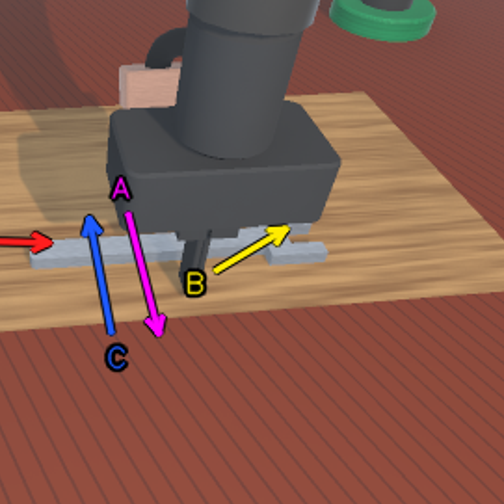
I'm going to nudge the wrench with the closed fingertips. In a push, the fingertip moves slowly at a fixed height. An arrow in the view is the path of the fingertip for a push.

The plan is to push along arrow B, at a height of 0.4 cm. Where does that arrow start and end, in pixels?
From (216, 270) to (285, 229)

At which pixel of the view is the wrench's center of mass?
(187, 245)

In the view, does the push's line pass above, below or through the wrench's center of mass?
Below it

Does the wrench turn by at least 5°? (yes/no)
yes
